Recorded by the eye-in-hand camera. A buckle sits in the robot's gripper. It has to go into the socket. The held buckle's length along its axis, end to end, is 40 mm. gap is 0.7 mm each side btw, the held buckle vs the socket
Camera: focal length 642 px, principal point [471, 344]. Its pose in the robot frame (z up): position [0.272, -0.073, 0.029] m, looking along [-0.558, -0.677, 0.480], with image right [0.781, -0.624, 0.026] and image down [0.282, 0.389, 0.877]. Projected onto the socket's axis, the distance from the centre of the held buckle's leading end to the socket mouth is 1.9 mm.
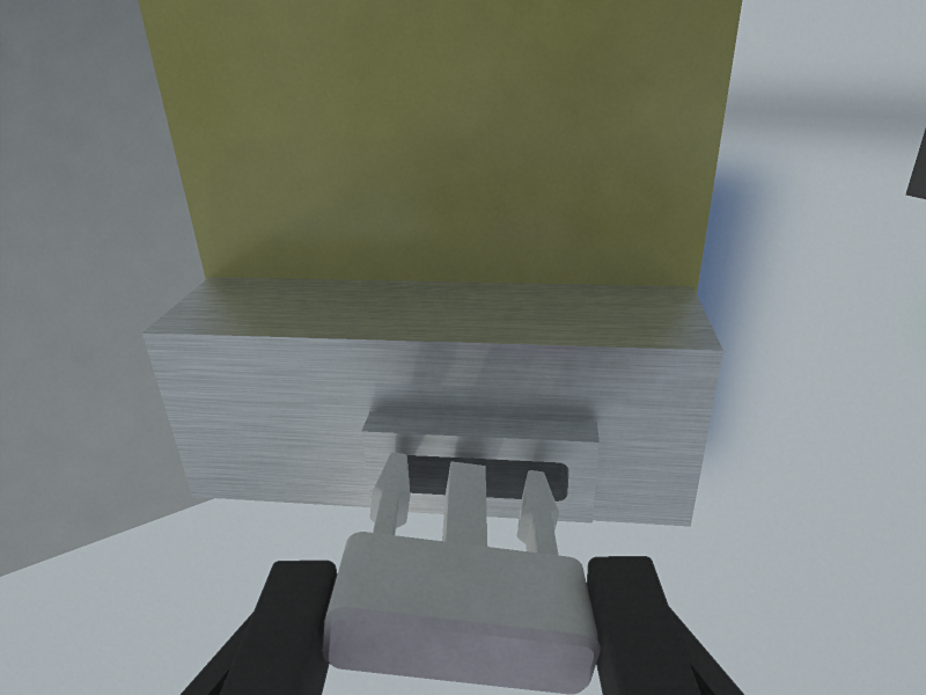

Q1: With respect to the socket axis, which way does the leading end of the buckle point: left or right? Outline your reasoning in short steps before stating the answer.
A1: Leading end at [465, 479]
30 mm back along its center line: [462, 602]
If it were straight, that would be at [440, 616]
The difference has a component of 19.0 px right
At about 6.9 px/mm, that's 19.0 / 6.9 = 2.8 mm
Its tail end leans asin(2.8 / 30) = 5° that way, so its leading end points left
=> left
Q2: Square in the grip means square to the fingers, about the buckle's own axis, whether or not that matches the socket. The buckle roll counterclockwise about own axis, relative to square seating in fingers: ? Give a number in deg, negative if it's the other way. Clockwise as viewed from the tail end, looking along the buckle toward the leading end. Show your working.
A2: Across its leading end, its midline runs from [388, 469] to [541, 489]
Square in the fingers, that would run from [387, 480] to [542, 478]
So it's rolled about 10° clockwise
=> -10
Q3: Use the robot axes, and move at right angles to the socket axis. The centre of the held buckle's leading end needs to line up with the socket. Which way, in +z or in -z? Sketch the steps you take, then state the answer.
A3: Move right ≈ 2.5 mm, along [0.84, -0.53, 0.15]
Move away from the camera ≈ 0.7 mm, along [-0.13, 0.08, 0.99]
z: 2.5 × 0.15 + 0.7 × 0.99 = 1.1 mm
=> +z
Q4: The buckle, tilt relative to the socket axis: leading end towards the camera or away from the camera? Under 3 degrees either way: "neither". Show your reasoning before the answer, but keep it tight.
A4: If it were straight, the buckle would be seen about 41° from end-on
It's seen about 35° from end-on
Its tail end leans 41 - 35 = 6° towards the camera, so its leading end points away from the camera
=> away
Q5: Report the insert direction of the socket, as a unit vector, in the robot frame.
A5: [-0.53, -0.85, 0.00]
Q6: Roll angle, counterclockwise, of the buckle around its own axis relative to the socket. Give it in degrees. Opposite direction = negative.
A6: -10
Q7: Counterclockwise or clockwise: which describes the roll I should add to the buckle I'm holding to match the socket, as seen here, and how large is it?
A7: Counterclockwise, 10°.
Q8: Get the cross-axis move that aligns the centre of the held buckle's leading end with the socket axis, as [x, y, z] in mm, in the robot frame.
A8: [2.0, -1.3, 1.0]
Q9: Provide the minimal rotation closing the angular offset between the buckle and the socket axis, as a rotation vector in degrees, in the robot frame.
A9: [5, -3, 6]
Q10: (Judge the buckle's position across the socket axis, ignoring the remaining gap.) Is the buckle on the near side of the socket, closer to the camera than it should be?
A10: Yes
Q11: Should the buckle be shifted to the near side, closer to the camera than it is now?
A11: No
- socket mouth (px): [478, 478]
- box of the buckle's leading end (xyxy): [386, 452, 545, 506]
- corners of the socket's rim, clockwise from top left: [390, 454], [569, 463], [567, 501], [394, 492]
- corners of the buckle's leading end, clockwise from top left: [390, 452], [545, 472], [537, 506], [386, 487]
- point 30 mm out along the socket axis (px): [458, 611]
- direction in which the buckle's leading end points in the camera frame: [0.00, -0.39, 0.92]
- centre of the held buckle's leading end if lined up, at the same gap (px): [477, 484]
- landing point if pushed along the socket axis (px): [466, 473]
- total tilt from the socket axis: 8 degrees
